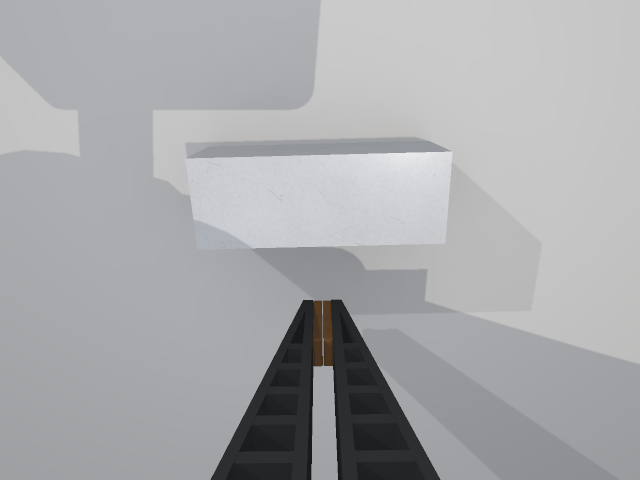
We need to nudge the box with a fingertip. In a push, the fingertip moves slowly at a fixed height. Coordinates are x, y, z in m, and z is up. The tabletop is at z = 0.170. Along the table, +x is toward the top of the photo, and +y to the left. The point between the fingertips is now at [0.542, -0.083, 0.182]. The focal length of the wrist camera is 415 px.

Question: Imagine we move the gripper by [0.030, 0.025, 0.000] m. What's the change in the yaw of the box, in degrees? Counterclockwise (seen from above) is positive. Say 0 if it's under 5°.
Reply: -18

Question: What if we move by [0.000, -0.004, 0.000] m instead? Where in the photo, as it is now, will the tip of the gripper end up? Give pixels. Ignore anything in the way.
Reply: [336, 312]
